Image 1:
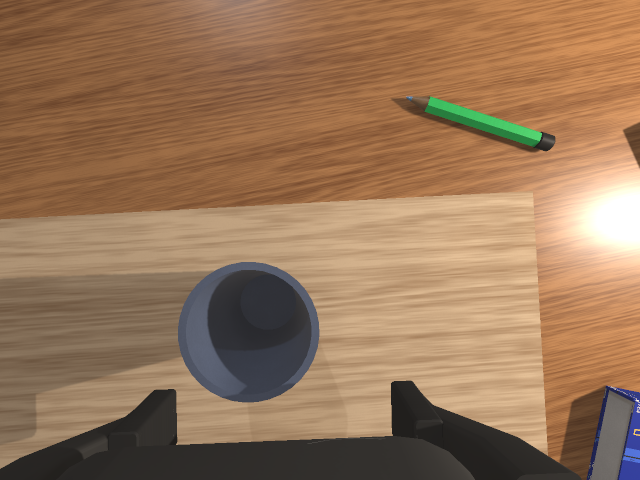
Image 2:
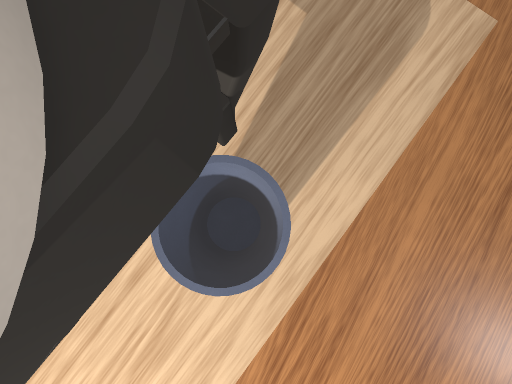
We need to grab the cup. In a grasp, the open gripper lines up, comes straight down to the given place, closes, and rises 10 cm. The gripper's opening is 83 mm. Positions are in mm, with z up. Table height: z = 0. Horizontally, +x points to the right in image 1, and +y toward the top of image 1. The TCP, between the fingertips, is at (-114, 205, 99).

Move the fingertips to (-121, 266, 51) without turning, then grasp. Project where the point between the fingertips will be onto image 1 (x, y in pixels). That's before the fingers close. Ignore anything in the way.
(278, 251)

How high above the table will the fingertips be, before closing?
51 mm

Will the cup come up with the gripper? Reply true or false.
false

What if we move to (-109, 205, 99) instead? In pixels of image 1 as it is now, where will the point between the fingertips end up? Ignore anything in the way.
(298, 412)

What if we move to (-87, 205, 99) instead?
(355, 411)
